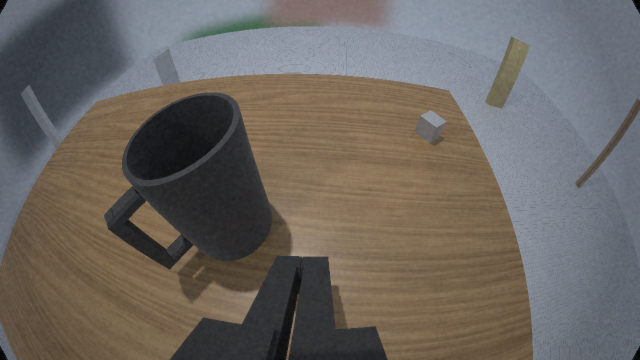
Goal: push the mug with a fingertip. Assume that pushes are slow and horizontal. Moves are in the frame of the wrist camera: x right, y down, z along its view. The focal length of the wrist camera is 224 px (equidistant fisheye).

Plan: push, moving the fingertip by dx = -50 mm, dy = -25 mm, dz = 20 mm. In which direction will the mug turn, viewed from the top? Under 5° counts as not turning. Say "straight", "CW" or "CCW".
straight

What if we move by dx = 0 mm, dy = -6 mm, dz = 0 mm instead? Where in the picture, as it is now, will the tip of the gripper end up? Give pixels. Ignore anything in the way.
(302, 260)

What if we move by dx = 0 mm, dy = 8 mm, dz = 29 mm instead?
(305, 264)
